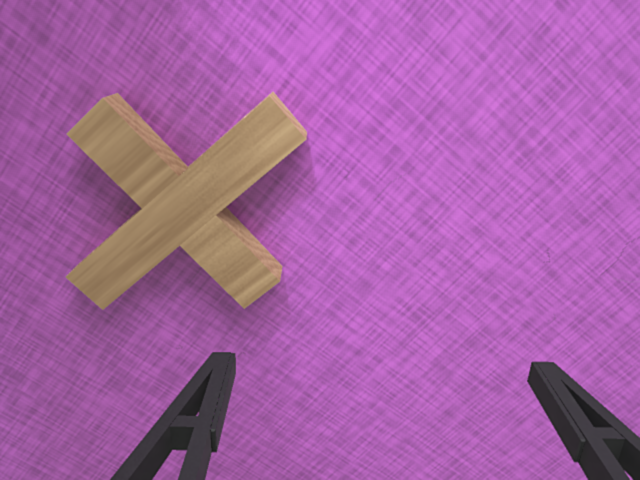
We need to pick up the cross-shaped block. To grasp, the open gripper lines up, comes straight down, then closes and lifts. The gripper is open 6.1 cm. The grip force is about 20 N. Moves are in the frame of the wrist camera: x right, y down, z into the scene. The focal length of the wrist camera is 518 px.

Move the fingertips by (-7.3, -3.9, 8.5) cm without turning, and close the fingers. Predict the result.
It's held firmly, and lifts cleanly.

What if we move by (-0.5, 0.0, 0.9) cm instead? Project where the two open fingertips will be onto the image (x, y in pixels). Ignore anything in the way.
(221, 353) and (493, 361)
